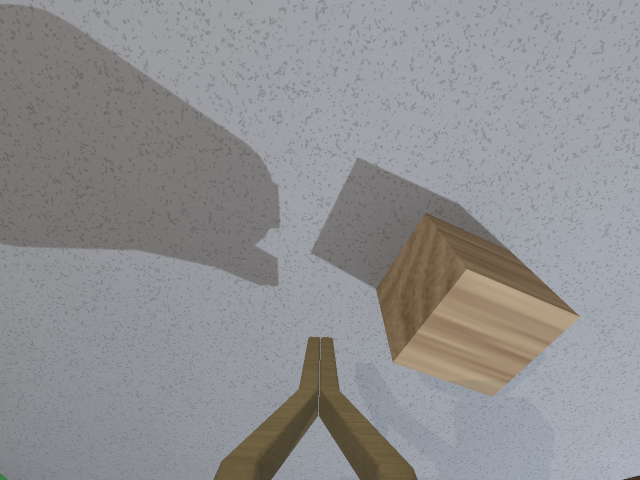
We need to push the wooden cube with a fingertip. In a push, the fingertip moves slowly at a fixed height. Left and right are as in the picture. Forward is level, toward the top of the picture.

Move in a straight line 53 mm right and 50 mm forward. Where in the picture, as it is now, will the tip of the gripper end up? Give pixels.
[479, 246]

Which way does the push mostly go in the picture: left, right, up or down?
right

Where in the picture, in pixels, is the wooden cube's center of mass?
[457, 300]

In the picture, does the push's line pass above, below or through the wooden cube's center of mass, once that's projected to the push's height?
Above it

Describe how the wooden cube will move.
It slides, and turns clockwise by about 20° (seen from above).

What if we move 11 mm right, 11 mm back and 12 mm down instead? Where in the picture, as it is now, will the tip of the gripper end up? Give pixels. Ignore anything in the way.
[345, 347]

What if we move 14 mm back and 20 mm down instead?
[321, 340]
